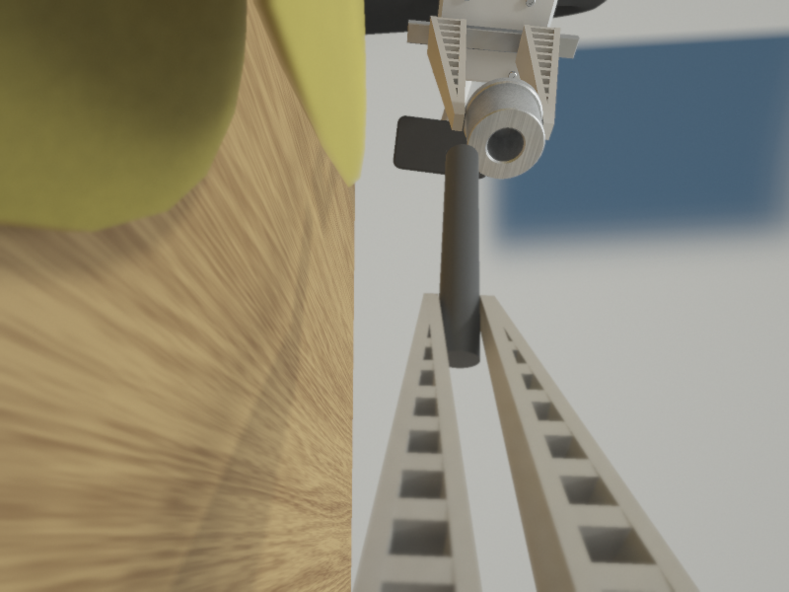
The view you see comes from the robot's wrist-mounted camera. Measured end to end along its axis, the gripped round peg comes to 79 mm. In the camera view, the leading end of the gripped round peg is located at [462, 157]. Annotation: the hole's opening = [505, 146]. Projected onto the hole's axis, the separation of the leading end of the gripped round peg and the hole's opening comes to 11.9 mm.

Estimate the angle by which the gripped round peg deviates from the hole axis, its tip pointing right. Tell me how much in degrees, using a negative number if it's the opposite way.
2
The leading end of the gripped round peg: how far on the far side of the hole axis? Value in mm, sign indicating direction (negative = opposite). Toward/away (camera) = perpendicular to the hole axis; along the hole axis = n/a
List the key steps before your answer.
Tip at [462, 157], hole at [505, 146]
Gap along the axis ≈ 11.9 mm
Pushed straight in, it lands at [462, 141]
Its miss has a component of 10.9 px towards the camera
Scale that way ≈ 2.45 px/mm
Offset = 10.9 / 2.45 = 4.4 mm
So: -4.4
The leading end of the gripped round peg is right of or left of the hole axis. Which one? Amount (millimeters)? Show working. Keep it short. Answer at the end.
Tip at [462, 157], hole at [505, 146]
Gap along the axis ≈ 11.9 mm
Pushed straight in, it lands at [462, 141]
Its miss has a component of 42.9 px left
Scale that way ≈ 2.72 px/mm
Offset = 42.9 / 2.72 = 15.8 mm
So: 15.8 mm left
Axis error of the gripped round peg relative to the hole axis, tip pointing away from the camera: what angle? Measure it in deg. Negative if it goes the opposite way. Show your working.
Tip at [462, 157]
50 mm back along its center line: [459, 271]
If it were straight, that would be at [461, 249]
The difference has a component of 23.6 px away from the camera
At about 2.54 px/mm, that's 23.6 / 2.54 = 9.3 mm
Its tail end leans asin(9.3 / 50) = 11° that way, so its tip points towards the camera
So: -11
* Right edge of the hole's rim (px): [523, 143]
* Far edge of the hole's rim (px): [505, 162]
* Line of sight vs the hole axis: 29°
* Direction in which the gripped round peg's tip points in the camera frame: [0.09, -0.85, 0.52]
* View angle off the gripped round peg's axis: 41°
